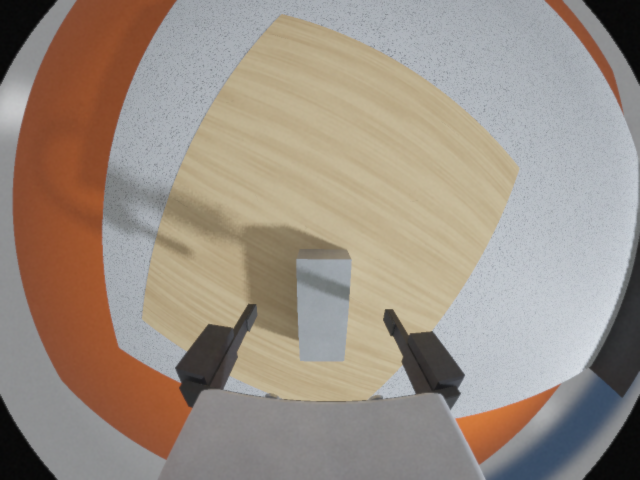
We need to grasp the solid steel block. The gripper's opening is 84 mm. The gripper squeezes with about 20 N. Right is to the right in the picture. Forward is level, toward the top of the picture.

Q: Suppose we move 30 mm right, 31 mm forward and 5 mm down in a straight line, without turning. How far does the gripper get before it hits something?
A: All the way
